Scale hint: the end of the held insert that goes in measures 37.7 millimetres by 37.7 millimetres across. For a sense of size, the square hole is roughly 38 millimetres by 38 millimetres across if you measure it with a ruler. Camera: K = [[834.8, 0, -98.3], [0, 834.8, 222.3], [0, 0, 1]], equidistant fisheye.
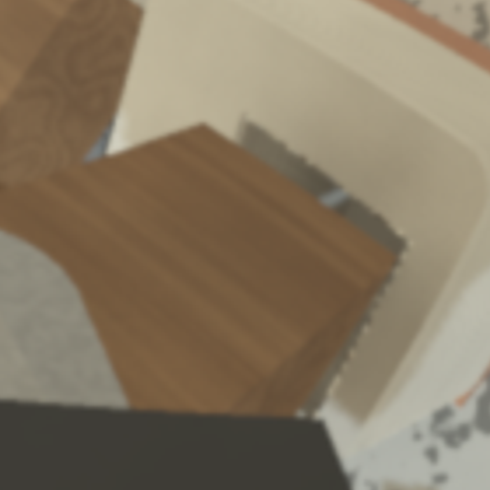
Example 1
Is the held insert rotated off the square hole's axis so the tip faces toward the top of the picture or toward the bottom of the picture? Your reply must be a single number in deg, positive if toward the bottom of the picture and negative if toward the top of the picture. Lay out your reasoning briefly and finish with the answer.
Tip at (253, 278)
30 mm back along its center line: (148, 345)
If it were straight, that would be at (111, 311)
The difference has a component of 41.1 px toward the bottom of the picture
At about 7.14 px/mm, that's 41.1 / 7.14 = 5.8 mm
Its back end leans asin(5.8 / 30) = 11° that way, so its tip points toward the top of the picture
Final answer: -11

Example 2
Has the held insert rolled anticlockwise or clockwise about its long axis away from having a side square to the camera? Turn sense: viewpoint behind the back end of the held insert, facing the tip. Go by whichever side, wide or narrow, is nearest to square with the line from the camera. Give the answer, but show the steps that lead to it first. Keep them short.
Across its tip, its midline runs from (174, 217) to (336, 343)
Square to the camera, that would run from (195, 188) to (308, 369)
So it's rolled about 24° anticlockwise
Final answer: anticlockwise

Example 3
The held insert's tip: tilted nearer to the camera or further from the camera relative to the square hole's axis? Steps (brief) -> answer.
Tip at (253, 278)
30 mm back along its center line: (148, 345)
If it were straight, that would be at (111, 311)
The difference has a component of 23.4 px nearer to the camera
At about 4.31 px/mm, that's 23.4 / 4.31 = 5.4 mm
Its back end leans asin(5.4 / 30) = 10° that way, so its tip points further from the camera
Final answer: further

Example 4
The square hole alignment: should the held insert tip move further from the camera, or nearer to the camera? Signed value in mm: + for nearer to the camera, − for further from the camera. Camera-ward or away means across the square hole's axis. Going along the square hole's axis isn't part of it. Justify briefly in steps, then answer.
Tip at (253, 278), square hole at (280, 270)
Gap along the axis ≈ 9.4 mm
Pushed straight in, it lands at (289, 269)
Its miss has a component of 9.6 px nearer to the camera
Scale that way ≈ 4.26 px/mm
Offset = 9.6 / 4.26 = 2.3 mm
Final answer: -2.3

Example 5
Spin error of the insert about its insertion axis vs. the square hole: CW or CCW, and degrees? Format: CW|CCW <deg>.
CW 4

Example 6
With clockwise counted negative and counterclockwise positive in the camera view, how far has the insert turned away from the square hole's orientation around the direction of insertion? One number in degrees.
-4°
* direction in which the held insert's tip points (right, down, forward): [0.78, -0.26, 0.57]
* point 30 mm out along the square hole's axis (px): (151, 301)
